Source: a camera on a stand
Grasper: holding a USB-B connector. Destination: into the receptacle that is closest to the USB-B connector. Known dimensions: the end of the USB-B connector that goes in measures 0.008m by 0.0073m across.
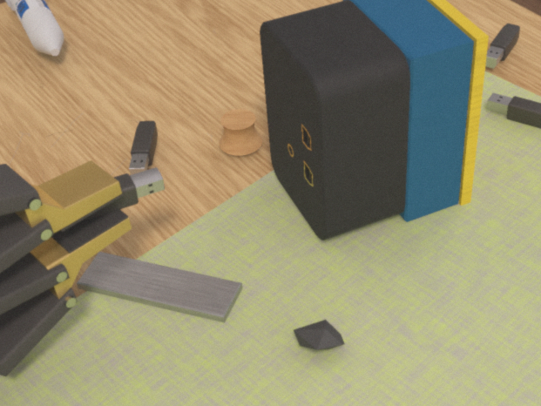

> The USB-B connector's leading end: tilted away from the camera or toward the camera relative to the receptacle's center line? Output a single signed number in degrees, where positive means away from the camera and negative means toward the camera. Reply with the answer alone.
3
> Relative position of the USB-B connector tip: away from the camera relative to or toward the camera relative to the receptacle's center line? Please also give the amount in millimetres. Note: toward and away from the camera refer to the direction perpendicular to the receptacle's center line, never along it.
away, 0.3 mm
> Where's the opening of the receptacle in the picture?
(306, 138)
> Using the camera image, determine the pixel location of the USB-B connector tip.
(161, 179)
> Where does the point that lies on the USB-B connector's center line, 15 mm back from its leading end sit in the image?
(126, 190)
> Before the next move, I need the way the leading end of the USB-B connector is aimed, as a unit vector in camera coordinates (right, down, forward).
[0.88, -0.31, 0.35]
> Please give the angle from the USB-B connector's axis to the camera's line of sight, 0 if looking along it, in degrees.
79 degrees
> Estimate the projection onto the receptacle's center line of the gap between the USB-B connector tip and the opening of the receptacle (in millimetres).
65.7 mm
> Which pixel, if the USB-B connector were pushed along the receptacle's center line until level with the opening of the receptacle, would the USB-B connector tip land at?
(305, 134)
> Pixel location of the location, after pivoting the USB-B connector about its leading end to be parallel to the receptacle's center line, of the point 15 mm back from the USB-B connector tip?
(126, 190)
